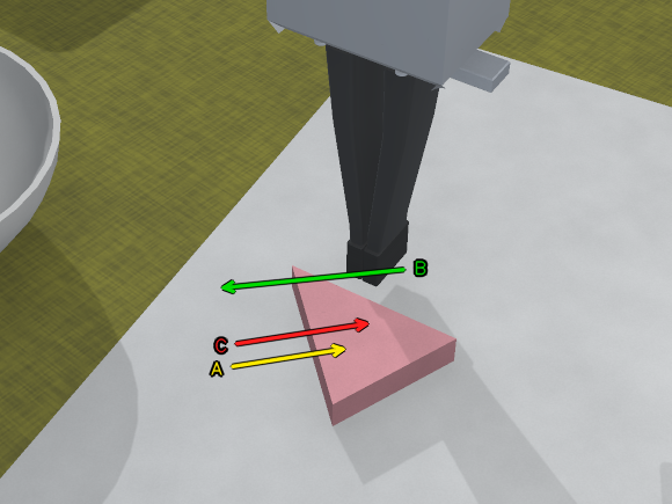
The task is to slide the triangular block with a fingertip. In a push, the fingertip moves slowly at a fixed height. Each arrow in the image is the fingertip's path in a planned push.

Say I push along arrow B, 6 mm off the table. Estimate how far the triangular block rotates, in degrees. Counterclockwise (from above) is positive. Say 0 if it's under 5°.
25
